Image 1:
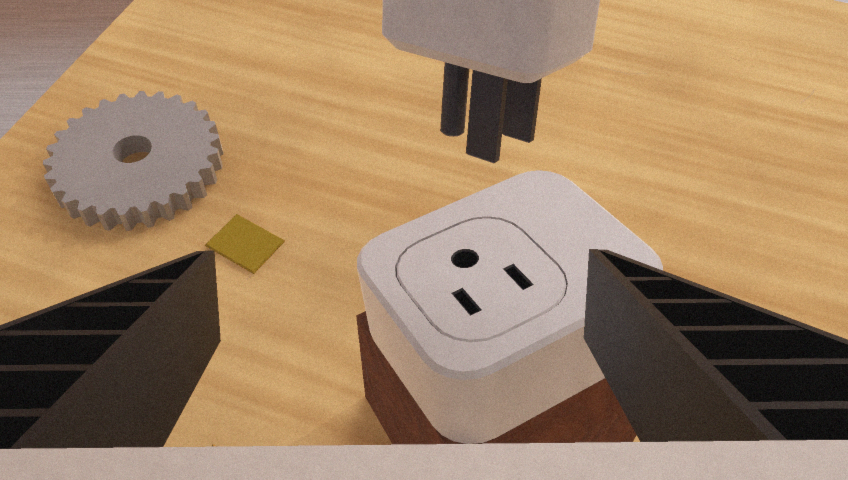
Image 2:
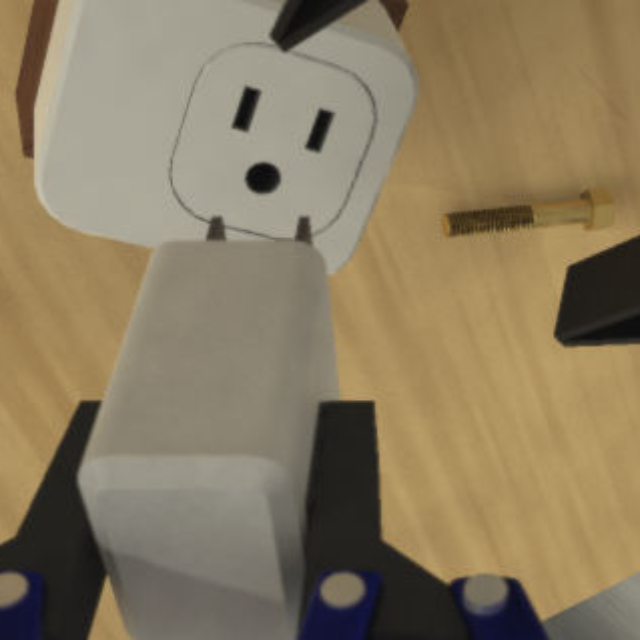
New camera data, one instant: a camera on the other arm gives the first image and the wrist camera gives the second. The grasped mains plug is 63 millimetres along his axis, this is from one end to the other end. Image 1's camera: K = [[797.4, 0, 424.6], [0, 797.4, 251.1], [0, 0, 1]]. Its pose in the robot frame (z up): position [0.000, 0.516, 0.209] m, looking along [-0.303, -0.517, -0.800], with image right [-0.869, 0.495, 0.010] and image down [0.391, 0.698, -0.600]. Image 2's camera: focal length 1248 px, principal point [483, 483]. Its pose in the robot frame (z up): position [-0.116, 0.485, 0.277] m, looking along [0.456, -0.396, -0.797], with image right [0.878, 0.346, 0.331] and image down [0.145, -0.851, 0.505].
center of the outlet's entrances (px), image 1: [479, 274]
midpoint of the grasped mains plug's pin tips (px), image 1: [477, 141]
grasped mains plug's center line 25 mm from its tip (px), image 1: [489, 8]
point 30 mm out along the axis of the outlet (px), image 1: [472, 160]
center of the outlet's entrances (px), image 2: [273, 147]
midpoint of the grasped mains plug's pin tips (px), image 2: [267, 262]
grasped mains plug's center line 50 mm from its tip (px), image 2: [217, 498]
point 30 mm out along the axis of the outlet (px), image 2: [301, 242]
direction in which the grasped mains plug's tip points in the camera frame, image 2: [0.00, -0.70, 0.71]
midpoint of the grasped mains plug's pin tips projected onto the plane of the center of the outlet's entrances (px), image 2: [243, 165]
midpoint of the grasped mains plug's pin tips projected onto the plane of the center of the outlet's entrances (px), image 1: [483, 254]
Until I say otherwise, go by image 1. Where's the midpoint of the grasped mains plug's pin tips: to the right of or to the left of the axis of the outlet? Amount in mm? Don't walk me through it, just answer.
right, 1.1 mm
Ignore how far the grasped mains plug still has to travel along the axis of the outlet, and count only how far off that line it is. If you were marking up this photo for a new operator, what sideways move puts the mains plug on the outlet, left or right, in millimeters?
Left, 1.1 mm
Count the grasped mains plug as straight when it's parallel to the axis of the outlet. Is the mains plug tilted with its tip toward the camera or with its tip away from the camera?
It's tilted 13° with its tip toward the camera.
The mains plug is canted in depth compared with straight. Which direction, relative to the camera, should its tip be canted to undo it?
Away from the camera
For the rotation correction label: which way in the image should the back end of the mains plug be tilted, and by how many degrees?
Left, 8°
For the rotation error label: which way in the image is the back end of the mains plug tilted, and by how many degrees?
Right, 8°
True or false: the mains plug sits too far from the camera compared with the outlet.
True
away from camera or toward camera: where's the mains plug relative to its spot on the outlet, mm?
away from camera, 5.9 mm
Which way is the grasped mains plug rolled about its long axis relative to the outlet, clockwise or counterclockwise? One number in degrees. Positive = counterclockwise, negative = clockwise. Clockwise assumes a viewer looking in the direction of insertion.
25
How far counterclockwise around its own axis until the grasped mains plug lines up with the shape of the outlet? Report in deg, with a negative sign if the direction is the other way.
-25
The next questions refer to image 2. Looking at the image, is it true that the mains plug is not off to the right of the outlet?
Yes
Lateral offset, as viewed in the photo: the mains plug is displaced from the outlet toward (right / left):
Left
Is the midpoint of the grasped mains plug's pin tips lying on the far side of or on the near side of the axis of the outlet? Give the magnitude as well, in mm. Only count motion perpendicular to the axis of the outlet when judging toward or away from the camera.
far side, 1.8 mm
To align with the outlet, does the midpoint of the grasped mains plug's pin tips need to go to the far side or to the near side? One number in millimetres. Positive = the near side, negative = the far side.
1.8
